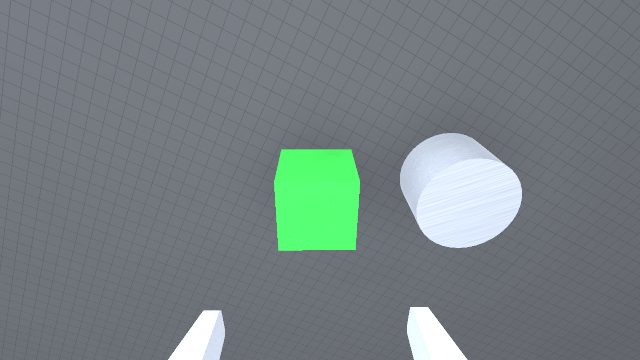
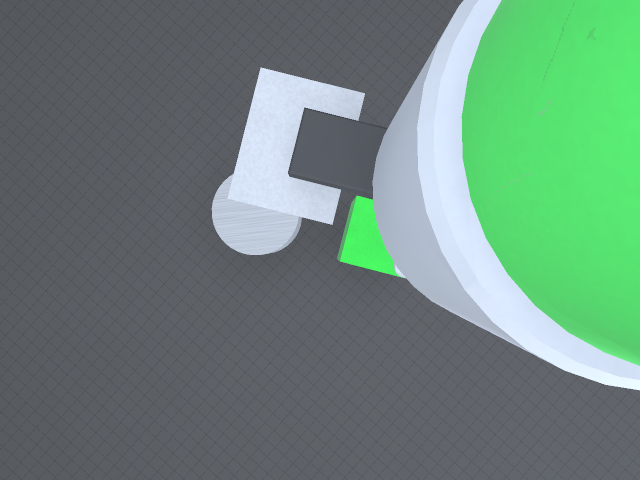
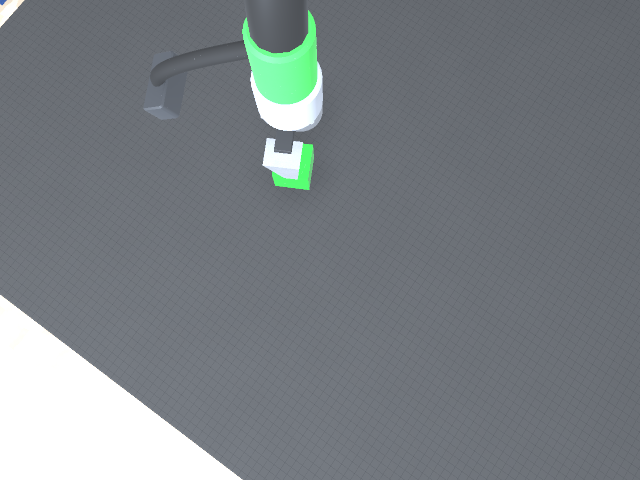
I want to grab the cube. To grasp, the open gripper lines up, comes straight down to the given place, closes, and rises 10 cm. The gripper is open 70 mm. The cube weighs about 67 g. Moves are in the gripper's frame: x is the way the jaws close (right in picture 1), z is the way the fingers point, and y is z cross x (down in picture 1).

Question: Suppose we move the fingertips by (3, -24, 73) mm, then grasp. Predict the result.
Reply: It's held firmly, and lifts cleanly.

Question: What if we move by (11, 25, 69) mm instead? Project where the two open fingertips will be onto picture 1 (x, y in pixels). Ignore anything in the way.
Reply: (275, 253) and (392, 251)

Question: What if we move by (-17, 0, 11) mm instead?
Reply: (186, 298) and (359, 295)

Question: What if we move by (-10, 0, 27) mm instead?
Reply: (215, 270) and (371, 268)

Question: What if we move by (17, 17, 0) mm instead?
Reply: (270, 349) and (444, 346)

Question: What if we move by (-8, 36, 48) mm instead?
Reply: (238, 293) and (364, 291)
